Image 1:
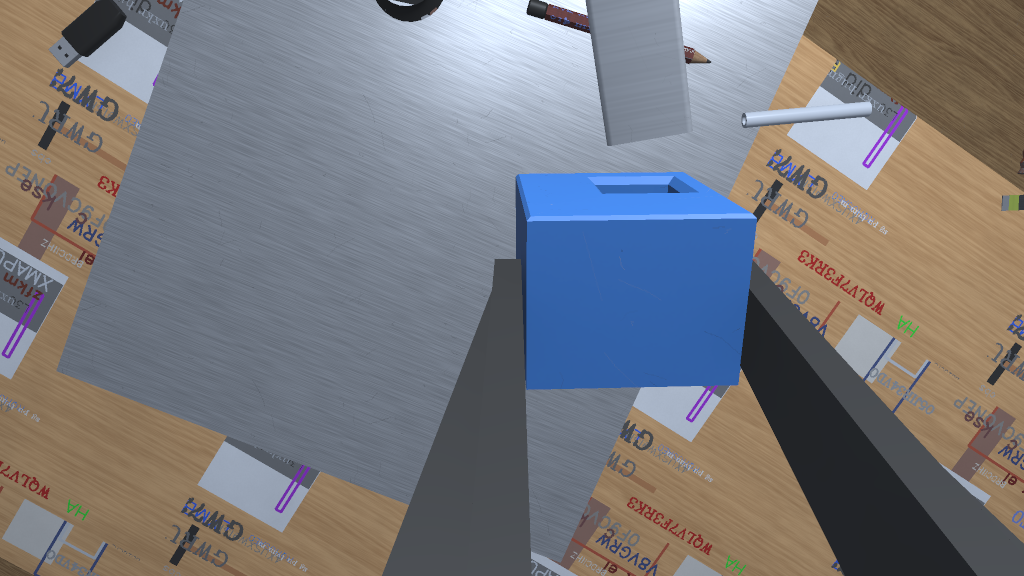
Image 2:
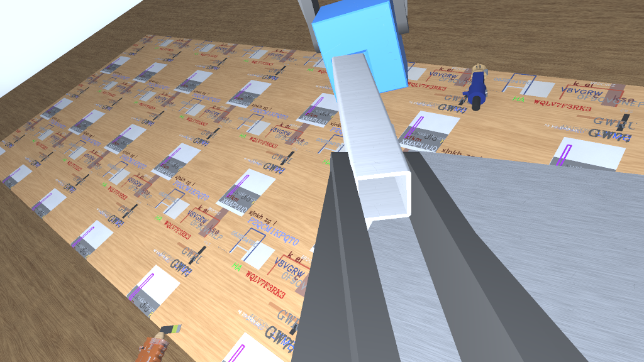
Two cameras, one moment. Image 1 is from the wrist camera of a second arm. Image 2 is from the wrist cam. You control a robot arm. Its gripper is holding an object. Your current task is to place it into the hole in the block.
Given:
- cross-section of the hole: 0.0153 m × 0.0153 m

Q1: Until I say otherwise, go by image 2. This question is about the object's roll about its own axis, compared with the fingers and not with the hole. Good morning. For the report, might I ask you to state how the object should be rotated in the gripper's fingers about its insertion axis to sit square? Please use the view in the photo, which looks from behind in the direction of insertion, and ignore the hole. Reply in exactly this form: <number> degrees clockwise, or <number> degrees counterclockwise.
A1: 7 degrees clockwise
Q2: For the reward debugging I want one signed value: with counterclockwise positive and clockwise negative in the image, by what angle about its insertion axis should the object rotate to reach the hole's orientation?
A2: 11°
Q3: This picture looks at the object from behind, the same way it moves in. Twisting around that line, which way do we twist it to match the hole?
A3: Counterclockwise.
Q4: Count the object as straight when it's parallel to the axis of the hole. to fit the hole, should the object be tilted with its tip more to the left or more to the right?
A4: right
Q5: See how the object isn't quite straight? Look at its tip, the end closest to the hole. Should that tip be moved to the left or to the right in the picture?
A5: Right
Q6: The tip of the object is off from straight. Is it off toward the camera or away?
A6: away
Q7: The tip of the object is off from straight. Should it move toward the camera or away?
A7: toward
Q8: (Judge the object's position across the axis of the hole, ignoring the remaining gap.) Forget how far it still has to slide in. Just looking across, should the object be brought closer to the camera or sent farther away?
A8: farther away
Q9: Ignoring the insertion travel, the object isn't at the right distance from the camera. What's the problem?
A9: It's too close to the camera.
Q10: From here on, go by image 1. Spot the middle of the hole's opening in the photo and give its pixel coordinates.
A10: [640, 184]
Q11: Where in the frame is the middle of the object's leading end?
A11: [648, 132]
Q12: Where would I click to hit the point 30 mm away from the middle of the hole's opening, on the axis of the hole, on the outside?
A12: [649, 20]
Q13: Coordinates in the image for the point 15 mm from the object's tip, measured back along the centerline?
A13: [637, 48]
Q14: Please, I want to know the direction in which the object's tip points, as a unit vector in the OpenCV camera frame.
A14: [0.19, 0.92, 0.33]
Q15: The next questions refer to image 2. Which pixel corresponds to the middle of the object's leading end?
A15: [349, 70]
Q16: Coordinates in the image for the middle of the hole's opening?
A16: [353, 71]
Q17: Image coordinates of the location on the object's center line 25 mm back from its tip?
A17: [354, 90]
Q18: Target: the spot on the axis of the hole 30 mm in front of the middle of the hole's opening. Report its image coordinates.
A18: [347, 98]
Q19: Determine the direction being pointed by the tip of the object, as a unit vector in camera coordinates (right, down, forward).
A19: [-0.03, -0.54, 0.84]
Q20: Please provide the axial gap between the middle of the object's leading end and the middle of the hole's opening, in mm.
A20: 10.4
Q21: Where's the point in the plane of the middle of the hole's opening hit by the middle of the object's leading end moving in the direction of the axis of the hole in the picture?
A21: [351, 62]
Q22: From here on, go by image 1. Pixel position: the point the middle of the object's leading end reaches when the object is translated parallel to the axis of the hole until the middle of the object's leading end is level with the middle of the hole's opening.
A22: [645, 188]
